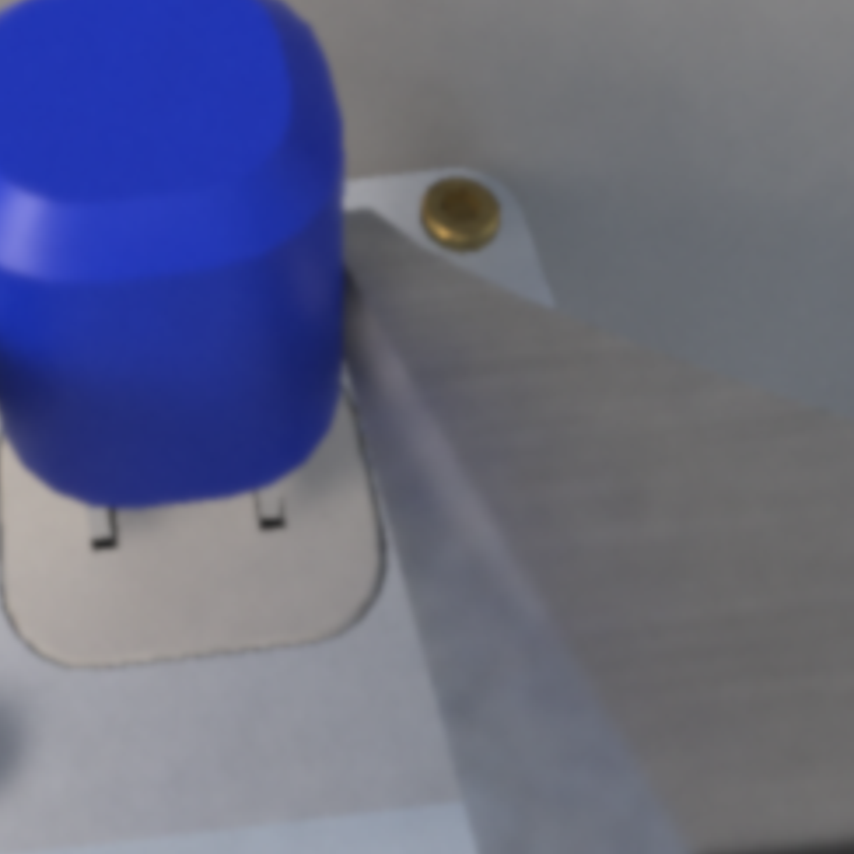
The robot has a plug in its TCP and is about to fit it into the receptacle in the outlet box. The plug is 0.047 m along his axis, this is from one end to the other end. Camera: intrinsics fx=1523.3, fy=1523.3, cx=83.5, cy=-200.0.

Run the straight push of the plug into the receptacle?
Yes. It's lined up and straight, so push it straight in.
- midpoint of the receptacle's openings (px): [183, 495]
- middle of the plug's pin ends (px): [181, 489]
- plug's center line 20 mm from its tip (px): [163, 344]
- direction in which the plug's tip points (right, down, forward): [0.10, 0.77, 0.63]
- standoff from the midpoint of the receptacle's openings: 1.3 mm
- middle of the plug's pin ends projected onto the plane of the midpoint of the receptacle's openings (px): [182, 497]
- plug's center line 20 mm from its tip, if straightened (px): [163, 345]
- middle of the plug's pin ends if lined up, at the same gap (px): [182, 487]
